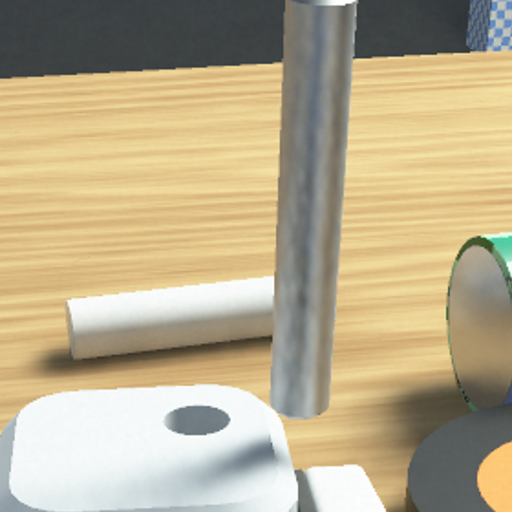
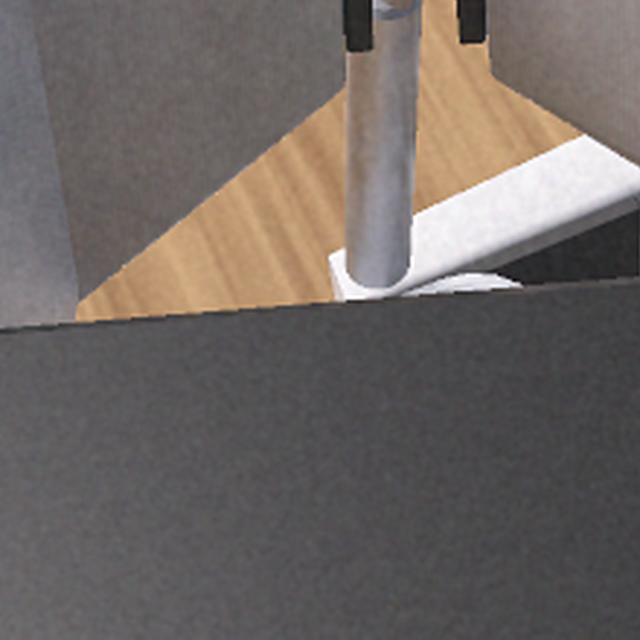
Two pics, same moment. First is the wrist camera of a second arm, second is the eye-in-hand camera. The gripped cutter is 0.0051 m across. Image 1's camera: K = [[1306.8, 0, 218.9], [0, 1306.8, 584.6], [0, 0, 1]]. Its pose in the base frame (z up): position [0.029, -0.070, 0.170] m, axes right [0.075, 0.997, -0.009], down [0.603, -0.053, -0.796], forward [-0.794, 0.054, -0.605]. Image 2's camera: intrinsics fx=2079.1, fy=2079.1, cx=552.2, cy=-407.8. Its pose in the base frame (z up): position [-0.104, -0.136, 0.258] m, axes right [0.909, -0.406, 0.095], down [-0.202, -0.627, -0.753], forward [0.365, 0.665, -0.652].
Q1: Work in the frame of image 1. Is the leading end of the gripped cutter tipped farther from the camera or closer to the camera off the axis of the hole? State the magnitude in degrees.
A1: Farther, 2°

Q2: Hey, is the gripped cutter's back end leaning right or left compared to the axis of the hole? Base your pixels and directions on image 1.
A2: Right

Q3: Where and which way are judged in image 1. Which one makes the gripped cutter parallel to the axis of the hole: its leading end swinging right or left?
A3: Right

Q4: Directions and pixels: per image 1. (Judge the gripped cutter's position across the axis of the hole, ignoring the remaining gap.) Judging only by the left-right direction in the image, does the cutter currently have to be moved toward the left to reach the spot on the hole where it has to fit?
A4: Yes

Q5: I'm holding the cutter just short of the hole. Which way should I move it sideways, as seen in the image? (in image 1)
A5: Left.

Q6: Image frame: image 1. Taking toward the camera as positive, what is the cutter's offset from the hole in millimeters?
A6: 3.9 mm

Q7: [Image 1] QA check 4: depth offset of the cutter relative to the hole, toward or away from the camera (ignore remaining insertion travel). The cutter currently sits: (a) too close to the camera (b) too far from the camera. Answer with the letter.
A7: a
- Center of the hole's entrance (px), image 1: (196, 420)
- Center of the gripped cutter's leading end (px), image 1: (299, 408)
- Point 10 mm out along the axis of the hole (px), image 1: (193, 314)
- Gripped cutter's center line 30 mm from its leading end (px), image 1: (319, 39)
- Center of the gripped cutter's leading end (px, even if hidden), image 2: (377, 263)
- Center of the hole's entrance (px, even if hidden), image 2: (358, 404)
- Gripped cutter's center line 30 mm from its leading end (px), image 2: (384, 17)
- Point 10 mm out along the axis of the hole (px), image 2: (355, 338)
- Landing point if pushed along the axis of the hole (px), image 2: (377, 284)
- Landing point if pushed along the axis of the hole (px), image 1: (298, 439)

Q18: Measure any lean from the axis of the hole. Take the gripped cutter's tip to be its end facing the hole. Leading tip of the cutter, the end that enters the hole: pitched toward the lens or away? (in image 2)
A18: Toward the lens

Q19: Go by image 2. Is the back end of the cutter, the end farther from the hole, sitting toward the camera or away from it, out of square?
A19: Away from it
